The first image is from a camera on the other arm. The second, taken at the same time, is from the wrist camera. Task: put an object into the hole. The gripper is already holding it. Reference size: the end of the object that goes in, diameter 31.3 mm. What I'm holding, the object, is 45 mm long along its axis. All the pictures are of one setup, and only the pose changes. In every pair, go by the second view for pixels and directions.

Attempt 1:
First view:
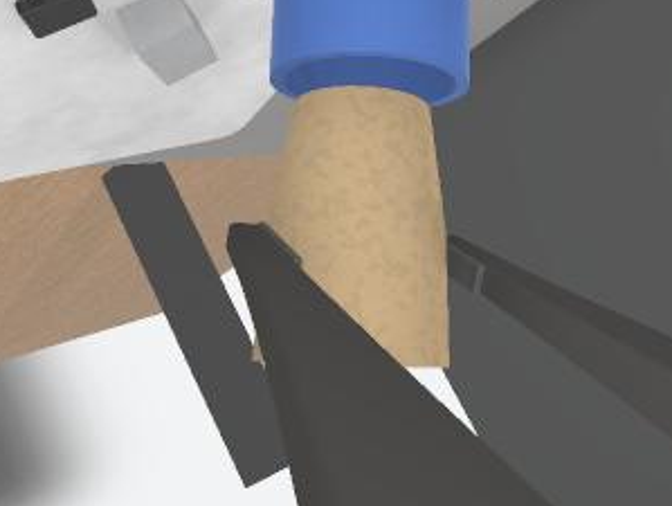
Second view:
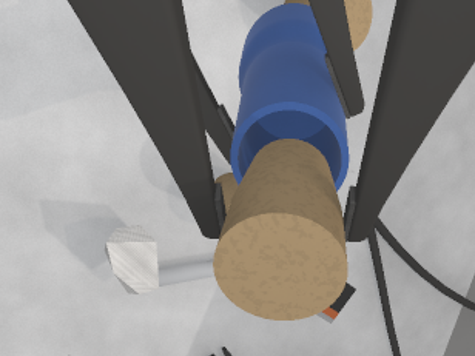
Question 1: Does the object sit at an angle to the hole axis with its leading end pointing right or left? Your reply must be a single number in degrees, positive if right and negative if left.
+1.7

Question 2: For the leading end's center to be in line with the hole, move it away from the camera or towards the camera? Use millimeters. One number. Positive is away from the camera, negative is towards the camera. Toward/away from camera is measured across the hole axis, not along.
-3.3

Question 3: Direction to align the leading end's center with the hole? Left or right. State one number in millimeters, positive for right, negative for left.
-0.3

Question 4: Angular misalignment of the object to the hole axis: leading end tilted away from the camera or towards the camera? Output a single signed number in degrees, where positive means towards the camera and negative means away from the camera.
-1.4

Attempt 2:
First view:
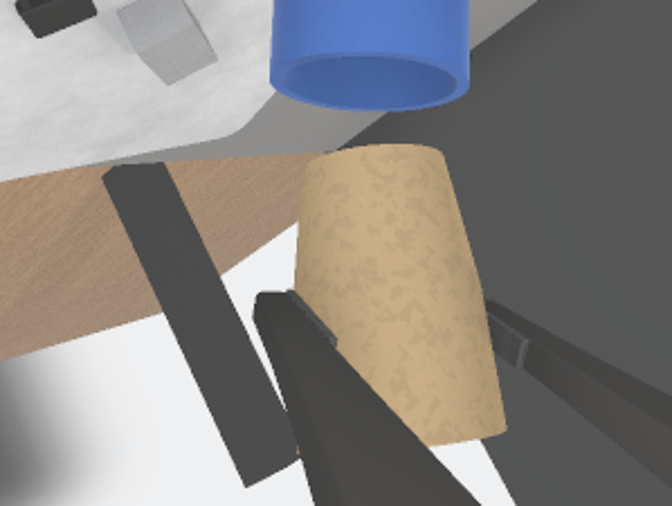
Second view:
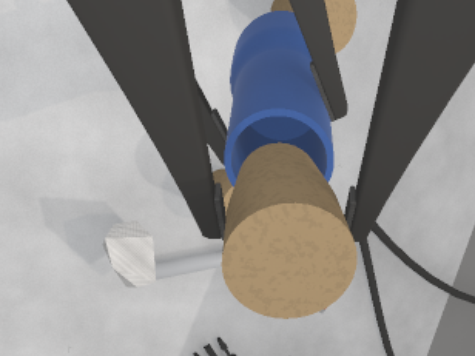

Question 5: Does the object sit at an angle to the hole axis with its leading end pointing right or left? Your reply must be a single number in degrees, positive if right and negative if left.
-4.5

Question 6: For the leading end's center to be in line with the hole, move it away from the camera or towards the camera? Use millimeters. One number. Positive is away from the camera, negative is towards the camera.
+2.1

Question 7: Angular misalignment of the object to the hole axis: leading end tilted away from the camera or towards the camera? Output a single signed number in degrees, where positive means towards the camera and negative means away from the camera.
-6.9

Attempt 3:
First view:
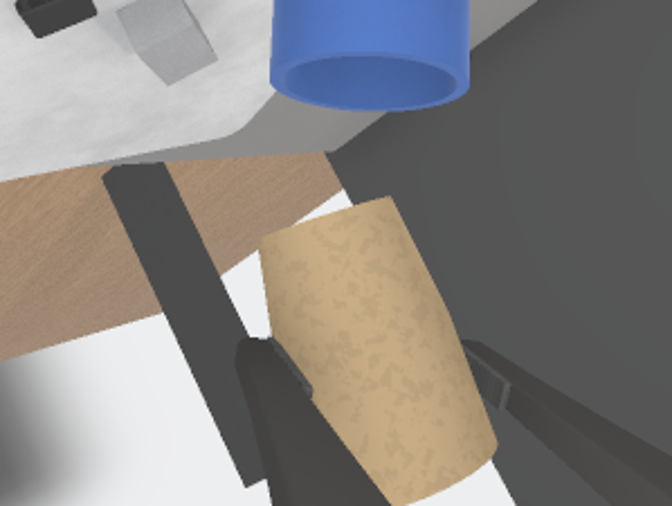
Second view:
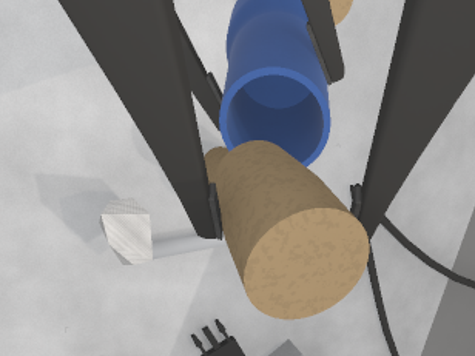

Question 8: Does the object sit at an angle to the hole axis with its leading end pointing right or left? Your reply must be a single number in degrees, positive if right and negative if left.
-19.7

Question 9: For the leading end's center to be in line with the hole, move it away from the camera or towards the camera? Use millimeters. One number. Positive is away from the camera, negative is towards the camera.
-5.5

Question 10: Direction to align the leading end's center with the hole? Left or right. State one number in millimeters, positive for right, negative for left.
+5.3

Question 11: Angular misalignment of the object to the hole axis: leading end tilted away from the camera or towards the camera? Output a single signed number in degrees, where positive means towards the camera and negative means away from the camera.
-5.2

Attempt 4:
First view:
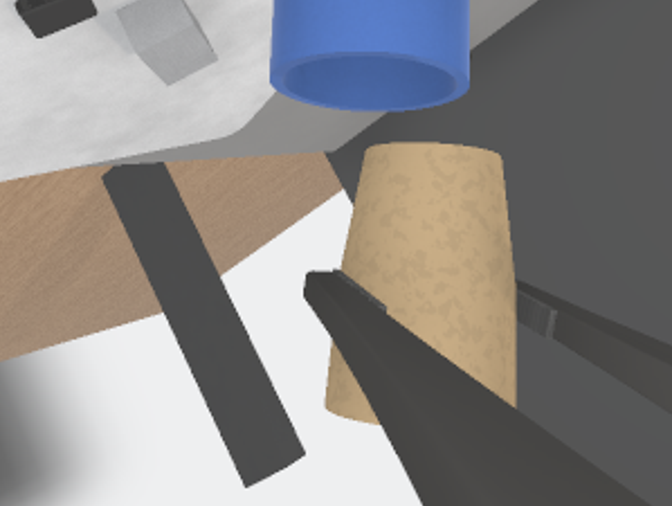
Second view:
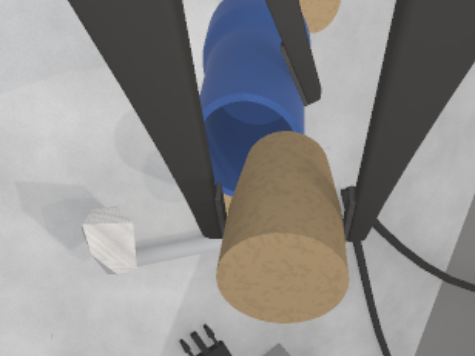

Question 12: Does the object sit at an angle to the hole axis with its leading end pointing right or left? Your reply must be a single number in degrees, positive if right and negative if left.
+0.3

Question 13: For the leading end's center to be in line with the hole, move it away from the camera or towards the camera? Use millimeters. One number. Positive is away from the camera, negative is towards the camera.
+2.5

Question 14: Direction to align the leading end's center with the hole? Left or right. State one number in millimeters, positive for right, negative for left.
-12.4

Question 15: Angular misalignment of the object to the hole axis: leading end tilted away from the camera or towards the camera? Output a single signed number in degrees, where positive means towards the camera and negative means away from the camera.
+3.9

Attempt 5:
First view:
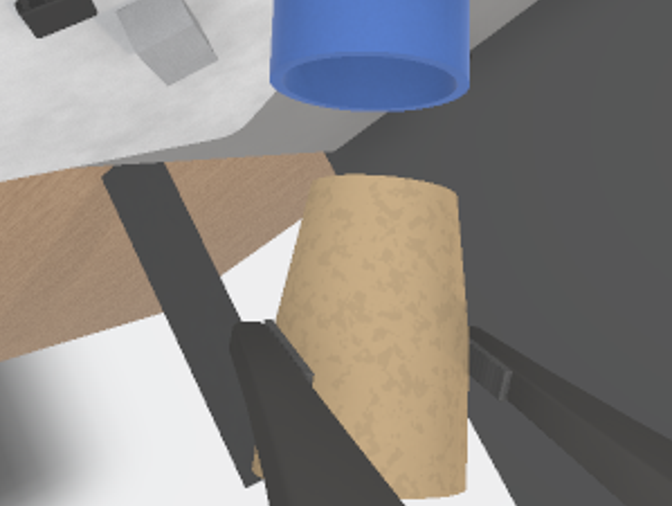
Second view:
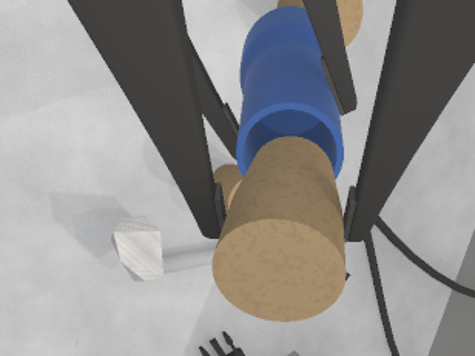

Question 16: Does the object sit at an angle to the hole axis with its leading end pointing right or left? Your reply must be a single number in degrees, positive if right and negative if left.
+4.1

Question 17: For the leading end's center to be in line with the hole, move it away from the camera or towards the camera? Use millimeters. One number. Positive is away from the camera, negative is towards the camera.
+5.3

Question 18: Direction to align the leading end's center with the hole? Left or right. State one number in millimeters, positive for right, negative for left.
-0.7

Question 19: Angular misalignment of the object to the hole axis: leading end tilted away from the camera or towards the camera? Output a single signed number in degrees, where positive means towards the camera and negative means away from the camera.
0.0

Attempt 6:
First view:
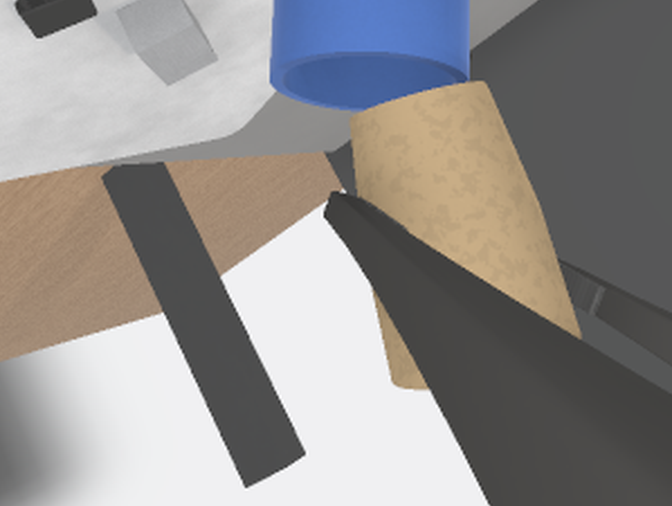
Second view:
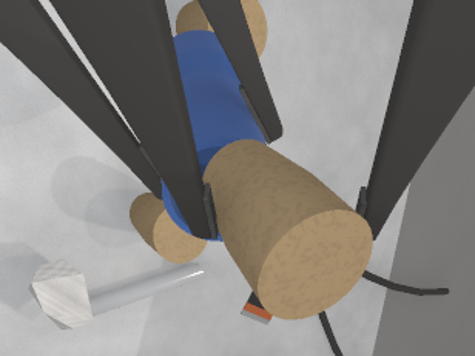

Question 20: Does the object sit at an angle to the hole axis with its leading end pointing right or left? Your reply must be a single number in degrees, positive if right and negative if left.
-17.9

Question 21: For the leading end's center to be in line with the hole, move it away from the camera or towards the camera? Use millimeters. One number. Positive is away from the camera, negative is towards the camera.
+6.3

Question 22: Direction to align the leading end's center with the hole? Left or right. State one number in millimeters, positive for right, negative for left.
-6.7

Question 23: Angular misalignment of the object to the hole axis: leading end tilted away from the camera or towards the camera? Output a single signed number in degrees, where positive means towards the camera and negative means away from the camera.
+2.0
